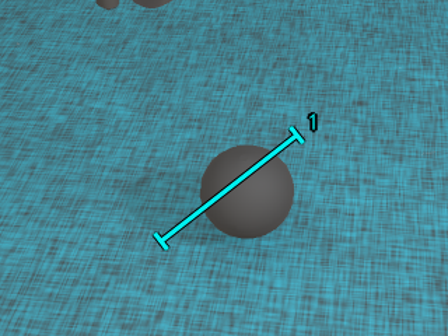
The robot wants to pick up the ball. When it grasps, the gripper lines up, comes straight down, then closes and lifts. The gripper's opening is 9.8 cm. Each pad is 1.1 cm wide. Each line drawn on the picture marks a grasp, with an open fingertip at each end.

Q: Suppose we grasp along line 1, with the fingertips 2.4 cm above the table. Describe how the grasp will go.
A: It's held firmly, and lifts cleanly.
